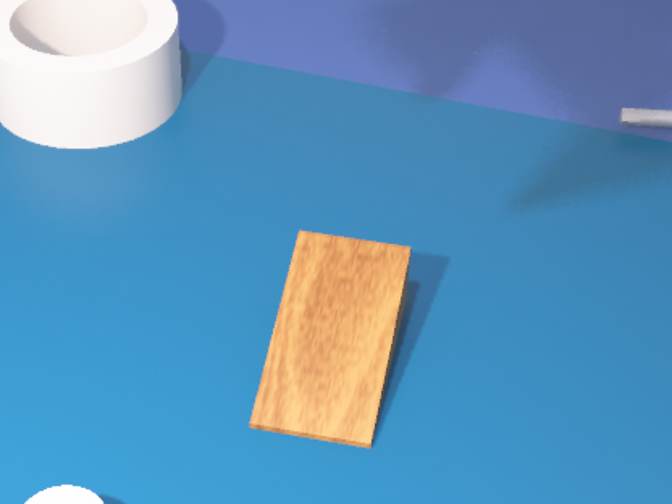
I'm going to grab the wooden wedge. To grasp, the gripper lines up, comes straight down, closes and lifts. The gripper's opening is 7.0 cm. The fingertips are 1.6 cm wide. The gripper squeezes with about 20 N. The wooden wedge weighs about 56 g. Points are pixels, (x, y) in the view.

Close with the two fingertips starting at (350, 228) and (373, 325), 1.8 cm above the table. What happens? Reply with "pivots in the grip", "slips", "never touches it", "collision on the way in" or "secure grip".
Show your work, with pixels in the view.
Way in: a finger hits the wooden wedge at (391, 321).
Answer: collision on the way in
